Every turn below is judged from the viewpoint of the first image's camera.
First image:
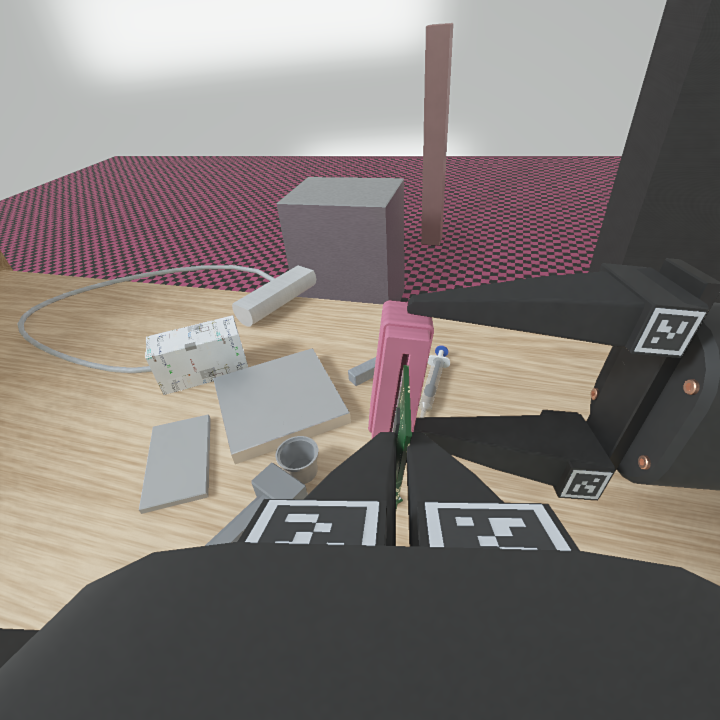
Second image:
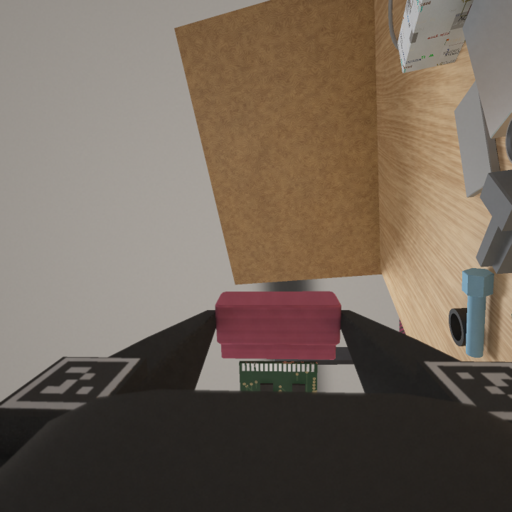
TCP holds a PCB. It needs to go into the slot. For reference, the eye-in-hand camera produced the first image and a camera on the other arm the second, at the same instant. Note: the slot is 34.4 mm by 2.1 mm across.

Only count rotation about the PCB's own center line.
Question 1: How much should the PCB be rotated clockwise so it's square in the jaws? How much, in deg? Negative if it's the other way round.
-9
